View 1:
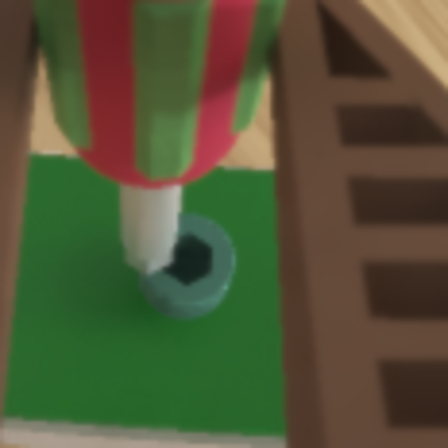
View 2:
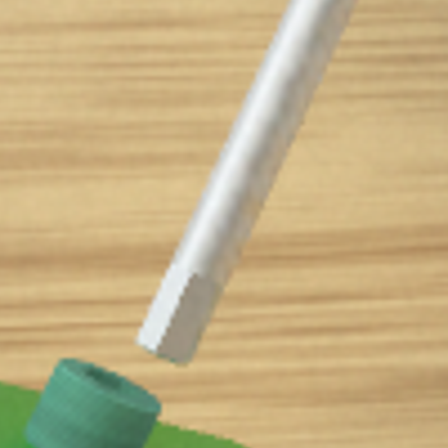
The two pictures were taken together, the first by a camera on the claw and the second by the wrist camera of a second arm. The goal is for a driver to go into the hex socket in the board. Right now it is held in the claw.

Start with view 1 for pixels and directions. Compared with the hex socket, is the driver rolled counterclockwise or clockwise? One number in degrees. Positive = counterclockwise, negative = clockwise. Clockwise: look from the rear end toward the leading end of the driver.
2

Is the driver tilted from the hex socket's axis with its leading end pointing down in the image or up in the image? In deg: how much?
3° up

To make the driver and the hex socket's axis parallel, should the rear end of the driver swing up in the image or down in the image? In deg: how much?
3° up

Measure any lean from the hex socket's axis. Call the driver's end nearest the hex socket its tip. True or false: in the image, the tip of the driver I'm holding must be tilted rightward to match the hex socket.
False

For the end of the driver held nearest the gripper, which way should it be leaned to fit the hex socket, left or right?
right
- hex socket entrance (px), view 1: (187, 259)
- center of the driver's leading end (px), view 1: (148, 250)
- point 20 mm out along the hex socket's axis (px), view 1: (197, 220)
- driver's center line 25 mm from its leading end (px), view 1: (149, 209)
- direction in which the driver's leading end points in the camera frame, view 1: [0.01, 0.40, 0.92]
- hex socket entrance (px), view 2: (111, 382)
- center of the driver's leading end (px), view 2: (161, 355)
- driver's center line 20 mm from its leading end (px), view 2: (237, 189)
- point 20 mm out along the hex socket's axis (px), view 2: (189, 216)
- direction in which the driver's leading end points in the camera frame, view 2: [-0.42, 0.90, 0.08]
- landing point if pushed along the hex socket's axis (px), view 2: (145, 390)
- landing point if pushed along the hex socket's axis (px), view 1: (147, 258)

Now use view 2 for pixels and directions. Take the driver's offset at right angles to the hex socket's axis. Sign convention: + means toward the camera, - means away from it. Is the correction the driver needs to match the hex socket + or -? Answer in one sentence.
The correction is +.

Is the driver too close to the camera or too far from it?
Too far

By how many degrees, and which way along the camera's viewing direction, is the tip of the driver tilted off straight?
3° toward the camera

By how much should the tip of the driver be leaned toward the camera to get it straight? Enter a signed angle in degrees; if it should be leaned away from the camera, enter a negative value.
-3°

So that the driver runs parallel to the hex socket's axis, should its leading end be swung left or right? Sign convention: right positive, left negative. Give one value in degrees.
-1
